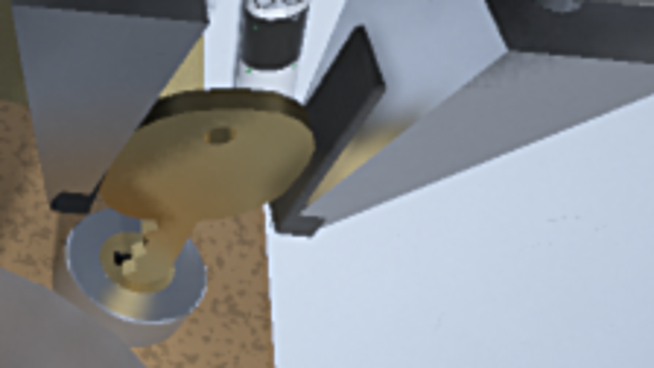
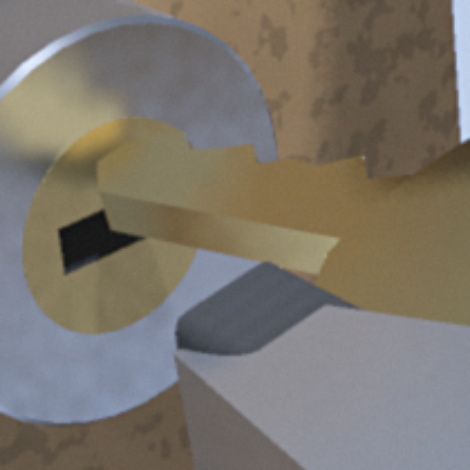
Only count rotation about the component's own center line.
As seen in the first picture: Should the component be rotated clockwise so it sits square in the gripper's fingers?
yes
